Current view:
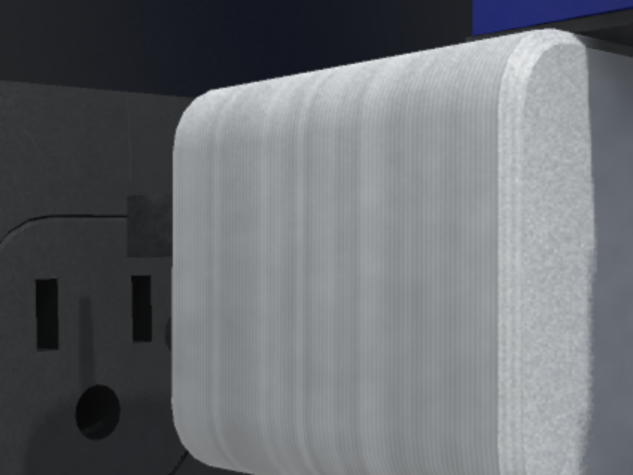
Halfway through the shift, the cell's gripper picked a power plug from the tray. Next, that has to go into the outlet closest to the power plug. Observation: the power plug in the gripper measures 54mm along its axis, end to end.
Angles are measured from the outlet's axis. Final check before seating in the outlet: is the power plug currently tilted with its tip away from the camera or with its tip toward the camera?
It is tilted with its tip 2° away from the camera.
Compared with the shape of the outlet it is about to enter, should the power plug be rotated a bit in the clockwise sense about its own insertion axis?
No
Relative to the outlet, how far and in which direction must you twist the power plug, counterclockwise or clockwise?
Twist it 2° counterclockwise.
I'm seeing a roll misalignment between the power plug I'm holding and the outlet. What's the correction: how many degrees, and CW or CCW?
2° CCW
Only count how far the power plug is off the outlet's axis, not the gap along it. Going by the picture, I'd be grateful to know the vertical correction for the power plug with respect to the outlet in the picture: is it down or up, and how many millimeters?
Down, 9 mm
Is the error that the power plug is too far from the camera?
Yes
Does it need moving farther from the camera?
No.
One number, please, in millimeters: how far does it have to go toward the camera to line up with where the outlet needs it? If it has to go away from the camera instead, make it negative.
+3 mm
